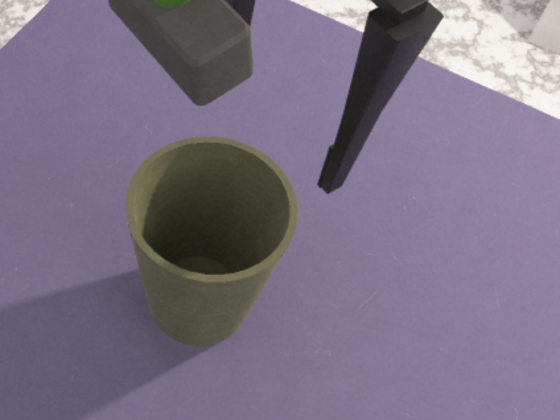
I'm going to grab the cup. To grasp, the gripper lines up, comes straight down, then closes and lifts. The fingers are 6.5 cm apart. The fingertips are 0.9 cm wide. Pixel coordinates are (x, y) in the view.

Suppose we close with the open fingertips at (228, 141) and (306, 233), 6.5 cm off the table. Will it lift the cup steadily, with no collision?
No.
